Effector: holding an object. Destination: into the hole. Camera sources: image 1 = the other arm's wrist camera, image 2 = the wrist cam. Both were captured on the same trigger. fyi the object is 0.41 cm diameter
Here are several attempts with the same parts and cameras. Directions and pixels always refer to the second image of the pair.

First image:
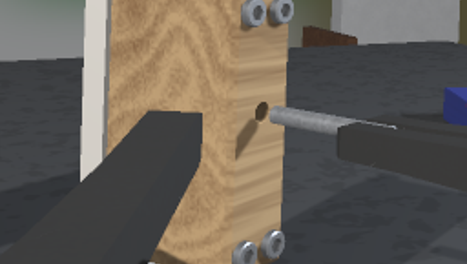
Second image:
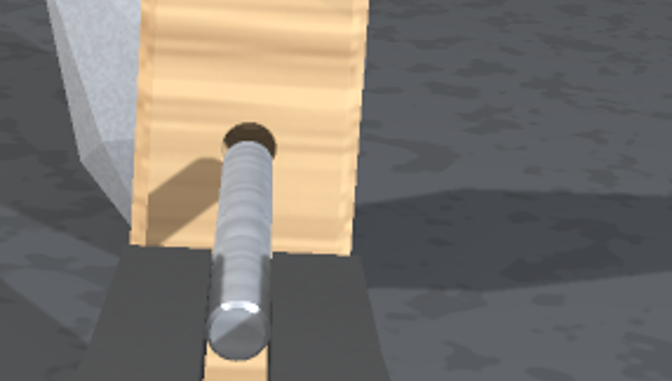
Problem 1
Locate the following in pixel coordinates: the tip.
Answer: (247, 163)
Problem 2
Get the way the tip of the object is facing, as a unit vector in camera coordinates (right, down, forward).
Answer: [-0.05, -0.20, 0.98]

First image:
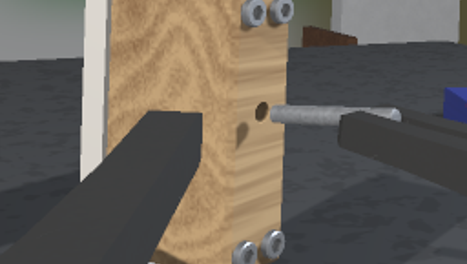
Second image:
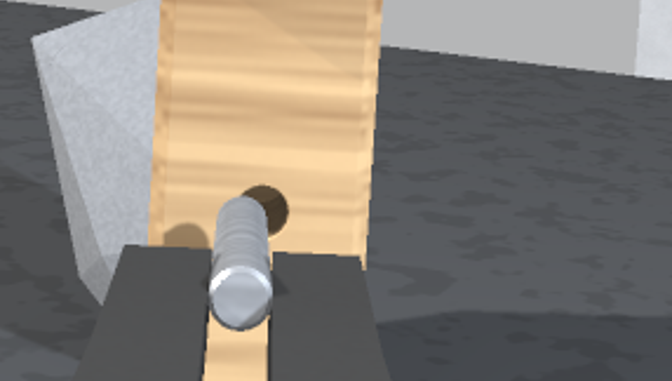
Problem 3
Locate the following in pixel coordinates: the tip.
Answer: (241, 220)
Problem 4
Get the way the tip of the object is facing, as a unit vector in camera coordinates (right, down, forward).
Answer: [-0.07, 0.01, 1.00]

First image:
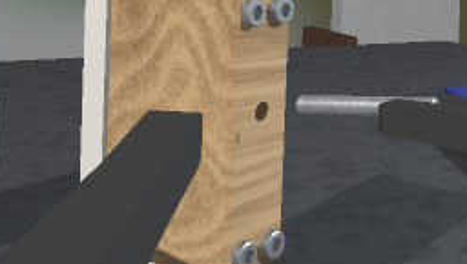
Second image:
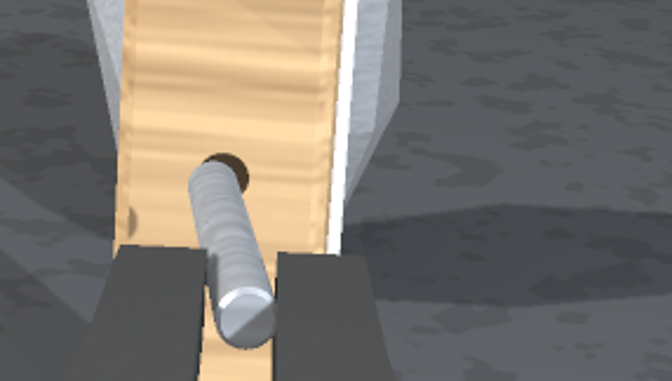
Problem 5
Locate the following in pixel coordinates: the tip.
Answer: (212, 184)
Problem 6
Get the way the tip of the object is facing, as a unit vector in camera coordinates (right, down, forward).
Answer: [-0.16, -0.12, 0.98]

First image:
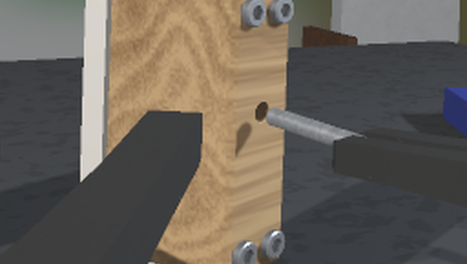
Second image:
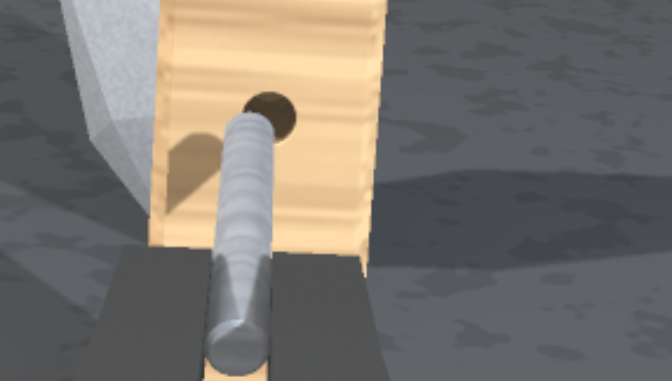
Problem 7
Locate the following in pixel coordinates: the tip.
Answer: (249, 133)
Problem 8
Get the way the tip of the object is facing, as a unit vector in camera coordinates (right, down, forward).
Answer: [-0.04, -0.31, 0.95]

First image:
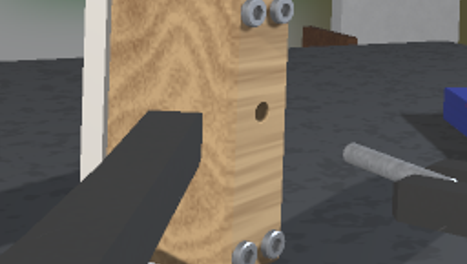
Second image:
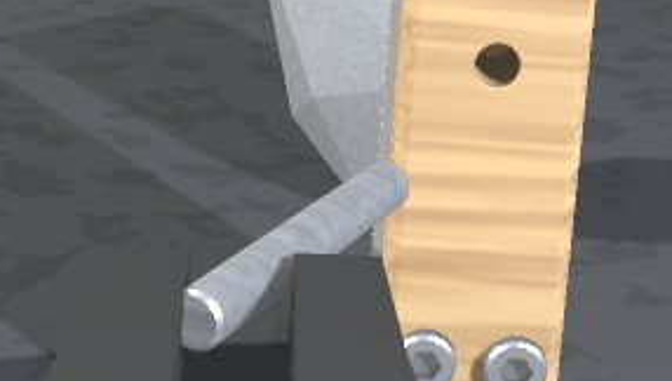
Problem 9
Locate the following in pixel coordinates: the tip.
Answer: (387, 184)
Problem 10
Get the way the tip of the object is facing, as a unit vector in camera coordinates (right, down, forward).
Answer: [0.38, -0.14, 0.91]
